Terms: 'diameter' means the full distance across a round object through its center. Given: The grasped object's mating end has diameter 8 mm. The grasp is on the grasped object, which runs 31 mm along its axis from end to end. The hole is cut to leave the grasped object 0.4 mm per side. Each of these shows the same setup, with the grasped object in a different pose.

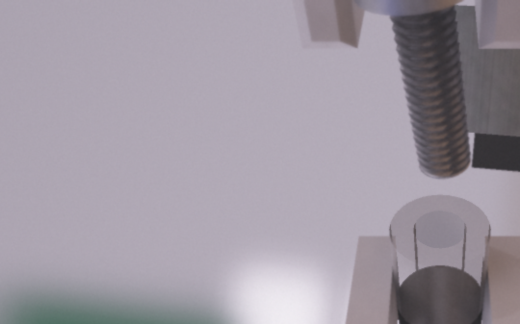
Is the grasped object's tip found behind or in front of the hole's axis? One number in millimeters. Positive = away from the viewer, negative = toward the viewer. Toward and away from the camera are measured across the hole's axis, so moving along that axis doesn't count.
1.5
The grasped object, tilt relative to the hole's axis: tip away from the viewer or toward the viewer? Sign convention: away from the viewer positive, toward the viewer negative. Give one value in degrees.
-1
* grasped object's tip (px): (445, 163)

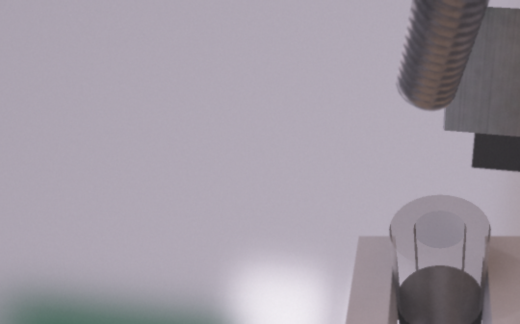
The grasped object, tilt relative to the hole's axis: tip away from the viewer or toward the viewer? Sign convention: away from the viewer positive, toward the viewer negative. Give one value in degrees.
18
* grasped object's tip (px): (426, 87)
